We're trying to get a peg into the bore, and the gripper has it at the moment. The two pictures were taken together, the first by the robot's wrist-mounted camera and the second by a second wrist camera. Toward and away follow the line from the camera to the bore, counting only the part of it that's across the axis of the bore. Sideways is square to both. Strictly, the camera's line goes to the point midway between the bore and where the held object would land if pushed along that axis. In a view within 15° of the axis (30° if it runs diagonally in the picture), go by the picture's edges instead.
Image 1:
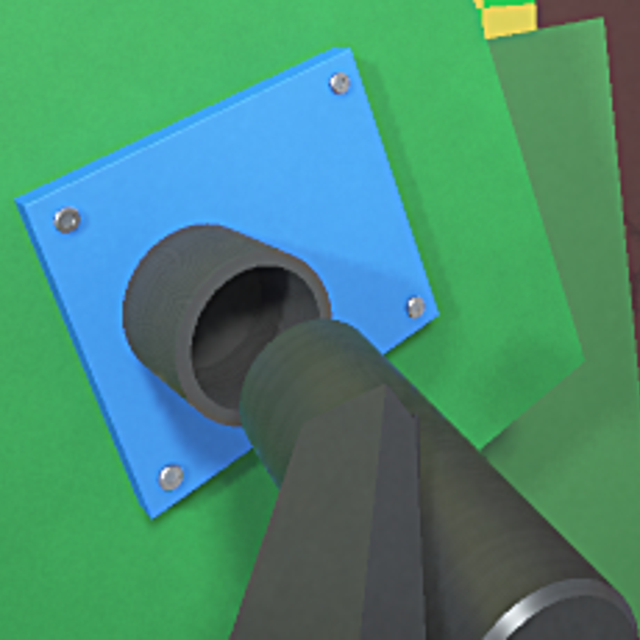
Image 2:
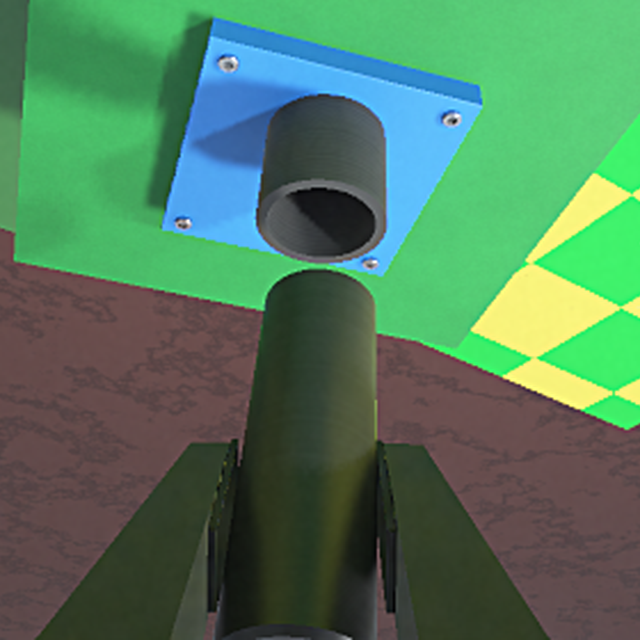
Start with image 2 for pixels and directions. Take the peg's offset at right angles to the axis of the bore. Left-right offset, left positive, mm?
-0.8 mm
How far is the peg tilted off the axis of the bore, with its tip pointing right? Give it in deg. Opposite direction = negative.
1
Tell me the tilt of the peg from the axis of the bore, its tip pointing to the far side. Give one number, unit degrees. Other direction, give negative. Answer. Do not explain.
10
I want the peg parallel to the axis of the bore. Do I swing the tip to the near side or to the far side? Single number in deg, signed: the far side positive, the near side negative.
-10
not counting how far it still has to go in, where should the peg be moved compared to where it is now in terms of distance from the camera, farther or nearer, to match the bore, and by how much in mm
farther, 2.6 mm
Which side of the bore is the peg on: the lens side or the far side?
the lens side
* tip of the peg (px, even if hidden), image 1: [308, 387]
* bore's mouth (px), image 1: [258, 337]
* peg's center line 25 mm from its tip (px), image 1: [379, 478]
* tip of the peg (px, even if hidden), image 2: [320, 305]
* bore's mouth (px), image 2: [321, 224]
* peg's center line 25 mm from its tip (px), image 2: [312, 417]
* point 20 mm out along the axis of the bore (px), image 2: [316, 303]
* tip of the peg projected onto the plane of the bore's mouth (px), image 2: [325, 216]
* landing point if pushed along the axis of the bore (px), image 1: [244, 346]
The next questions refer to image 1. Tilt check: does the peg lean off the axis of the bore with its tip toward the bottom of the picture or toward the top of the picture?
up
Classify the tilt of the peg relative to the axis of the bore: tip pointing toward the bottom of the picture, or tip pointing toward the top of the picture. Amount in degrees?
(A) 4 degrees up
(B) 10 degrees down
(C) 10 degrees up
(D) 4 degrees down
C
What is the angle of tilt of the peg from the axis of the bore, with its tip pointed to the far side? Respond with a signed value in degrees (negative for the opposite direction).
2
